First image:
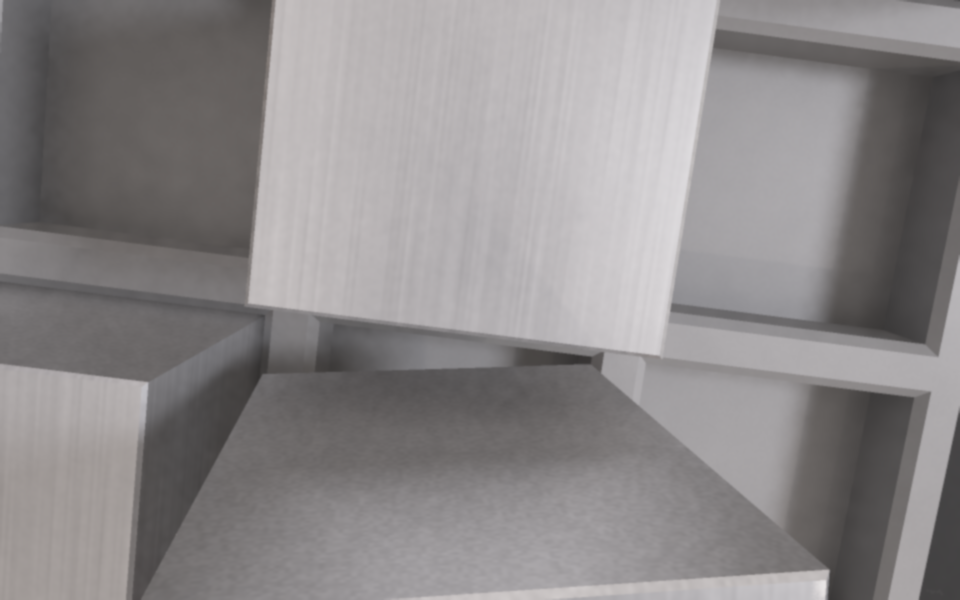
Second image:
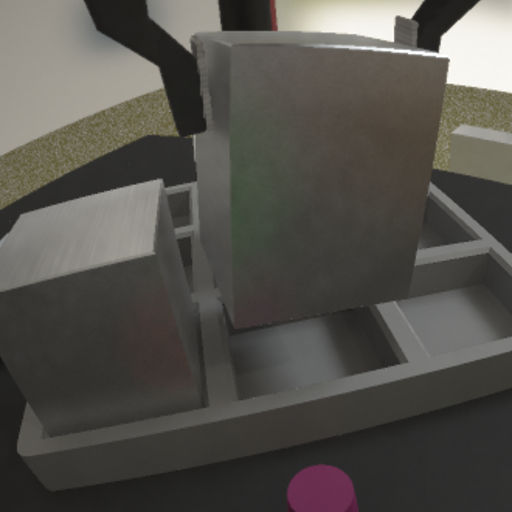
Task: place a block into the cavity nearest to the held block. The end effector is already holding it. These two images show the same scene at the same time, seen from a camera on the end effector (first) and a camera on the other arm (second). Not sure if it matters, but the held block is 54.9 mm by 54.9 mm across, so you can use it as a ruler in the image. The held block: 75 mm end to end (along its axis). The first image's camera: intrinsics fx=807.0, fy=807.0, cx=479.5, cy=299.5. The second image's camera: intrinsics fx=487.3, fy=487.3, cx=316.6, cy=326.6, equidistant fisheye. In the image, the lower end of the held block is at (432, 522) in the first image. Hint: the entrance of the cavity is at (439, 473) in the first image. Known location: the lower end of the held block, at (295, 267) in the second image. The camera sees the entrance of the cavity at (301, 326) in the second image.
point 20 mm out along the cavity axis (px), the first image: (433, 512)
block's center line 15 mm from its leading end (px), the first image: (439, 563)
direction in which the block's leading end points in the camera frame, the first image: [-0.13, -0.15, 0.98]
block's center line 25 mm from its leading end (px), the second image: (299, 198)
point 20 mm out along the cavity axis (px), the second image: (297, 281)
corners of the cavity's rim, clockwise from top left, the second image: (220, 299), (352, 273), (401, 359), (236, 396)
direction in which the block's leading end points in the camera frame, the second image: [-0.07, 0.79, 0.61]
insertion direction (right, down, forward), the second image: [0.07, 0.77, 0.63]
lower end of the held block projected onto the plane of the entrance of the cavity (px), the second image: (301, 326)
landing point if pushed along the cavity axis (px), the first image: (439, 472)
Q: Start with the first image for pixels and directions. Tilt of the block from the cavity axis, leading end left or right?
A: left
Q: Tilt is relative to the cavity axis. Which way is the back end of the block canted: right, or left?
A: It's canted right.
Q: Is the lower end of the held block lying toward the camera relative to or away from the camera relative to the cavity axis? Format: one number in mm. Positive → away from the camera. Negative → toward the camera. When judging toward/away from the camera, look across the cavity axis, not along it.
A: -0.2
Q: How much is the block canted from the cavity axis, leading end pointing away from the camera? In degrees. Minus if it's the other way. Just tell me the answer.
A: 0
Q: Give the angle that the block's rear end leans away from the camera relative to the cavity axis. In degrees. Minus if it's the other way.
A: 0
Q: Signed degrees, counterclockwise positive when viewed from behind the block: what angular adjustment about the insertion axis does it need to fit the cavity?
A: -7
